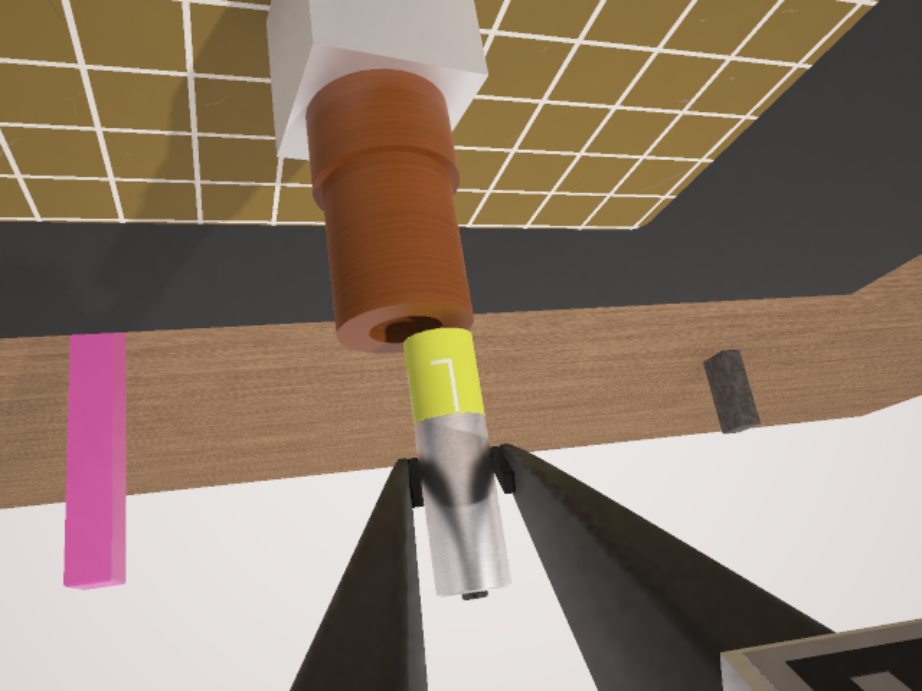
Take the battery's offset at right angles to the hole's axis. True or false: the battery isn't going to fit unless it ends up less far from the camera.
True
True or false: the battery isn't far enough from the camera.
False
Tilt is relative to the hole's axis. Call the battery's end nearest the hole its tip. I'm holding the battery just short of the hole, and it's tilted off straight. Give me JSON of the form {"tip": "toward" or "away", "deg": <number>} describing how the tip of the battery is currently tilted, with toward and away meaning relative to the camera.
{"tip": "toward", "deg": 2}
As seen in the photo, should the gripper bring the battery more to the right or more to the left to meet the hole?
It should bring it more to the left.
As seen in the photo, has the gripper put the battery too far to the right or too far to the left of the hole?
It has put it too far to the right.
